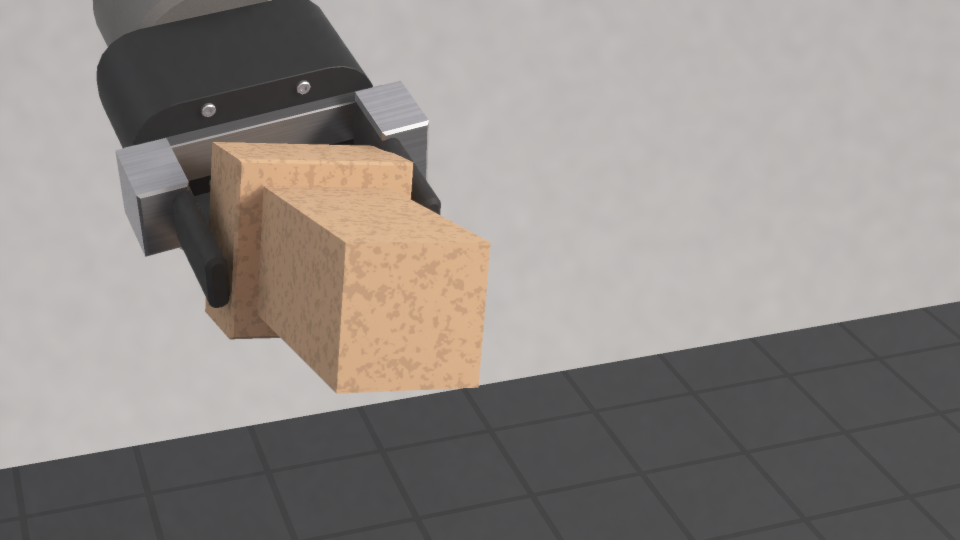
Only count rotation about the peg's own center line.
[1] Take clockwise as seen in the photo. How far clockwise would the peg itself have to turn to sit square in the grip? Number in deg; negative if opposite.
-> -15.1
